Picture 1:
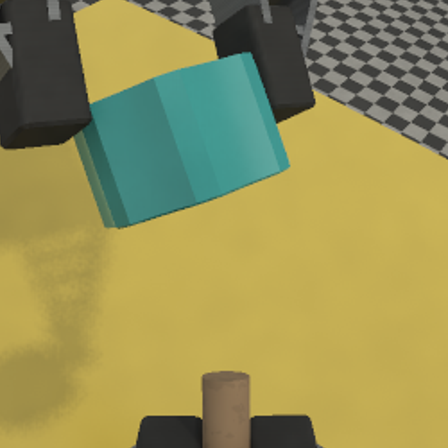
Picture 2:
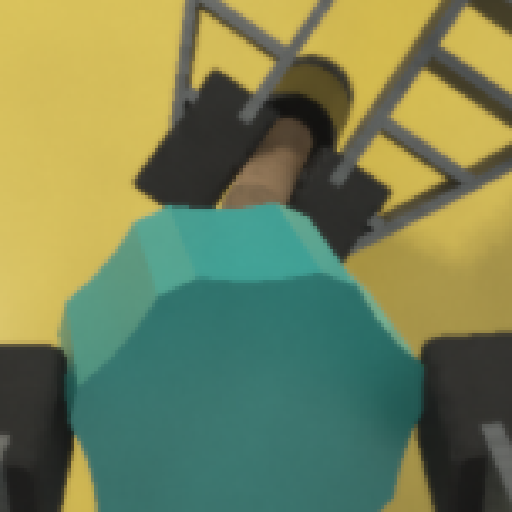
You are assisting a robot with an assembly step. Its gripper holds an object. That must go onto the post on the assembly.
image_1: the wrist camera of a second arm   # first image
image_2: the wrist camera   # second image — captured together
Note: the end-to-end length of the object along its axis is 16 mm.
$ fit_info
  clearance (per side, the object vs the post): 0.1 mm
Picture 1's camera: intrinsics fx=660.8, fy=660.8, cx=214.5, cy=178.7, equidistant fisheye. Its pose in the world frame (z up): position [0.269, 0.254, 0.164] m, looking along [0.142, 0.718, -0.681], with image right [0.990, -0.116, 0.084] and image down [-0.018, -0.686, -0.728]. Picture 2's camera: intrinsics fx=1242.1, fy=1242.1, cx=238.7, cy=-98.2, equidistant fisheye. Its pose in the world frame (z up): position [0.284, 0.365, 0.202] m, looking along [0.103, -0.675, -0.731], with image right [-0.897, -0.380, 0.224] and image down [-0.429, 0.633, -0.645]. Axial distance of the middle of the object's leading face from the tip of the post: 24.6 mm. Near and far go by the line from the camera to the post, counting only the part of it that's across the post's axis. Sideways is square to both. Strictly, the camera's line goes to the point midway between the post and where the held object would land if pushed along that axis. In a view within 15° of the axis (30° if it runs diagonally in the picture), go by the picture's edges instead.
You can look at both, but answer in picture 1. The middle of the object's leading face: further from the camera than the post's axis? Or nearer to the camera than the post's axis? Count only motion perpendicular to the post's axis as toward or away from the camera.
Further
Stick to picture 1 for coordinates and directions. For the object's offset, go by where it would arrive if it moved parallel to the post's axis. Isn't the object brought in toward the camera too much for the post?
No
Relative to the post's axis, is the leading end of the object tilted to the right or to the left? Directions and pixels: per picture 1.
Right
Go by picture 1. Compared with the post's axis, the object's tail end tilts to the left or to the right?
Left
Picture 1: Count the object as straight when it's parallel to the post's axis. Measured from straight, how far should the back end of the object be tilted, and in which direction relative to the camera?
7°, away from the camera
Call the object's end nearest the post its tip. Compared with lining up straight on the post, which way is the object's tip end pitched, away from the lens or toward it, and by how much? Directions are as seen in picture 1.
Away from the lens, 7°
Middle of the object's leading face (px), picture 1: (199,196)
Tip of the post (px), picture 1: (225,376)
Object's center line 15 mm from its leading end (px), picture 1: (164,96)
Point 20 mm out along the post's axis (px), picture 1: (224,229)
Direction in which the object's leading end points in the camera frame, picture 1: [0.33, 0.94, 0.05]
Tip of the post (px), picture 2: (250,211)
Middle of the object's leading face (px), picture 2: (217,343)
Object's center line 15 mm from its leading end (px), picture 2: (250,424)
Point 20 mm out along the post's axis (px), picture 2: (220,269)
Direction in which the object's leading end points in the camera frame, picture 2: [-0.19, -0.10, 0.98]
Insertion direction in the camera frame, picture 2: [0.15, -0.02, 0.99]
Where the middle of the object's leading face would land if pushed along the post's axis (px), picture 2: (254,260)
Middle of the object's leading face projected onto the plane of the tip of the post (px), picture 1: (201,369)
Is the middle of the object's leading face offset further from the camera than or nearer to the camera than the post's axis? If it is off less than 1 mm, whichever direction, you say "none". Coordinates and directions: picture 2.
Further
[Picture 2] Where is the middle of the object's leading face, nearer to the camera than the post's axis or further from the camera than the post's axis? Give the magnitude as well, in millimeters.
Further, 4.9 mm
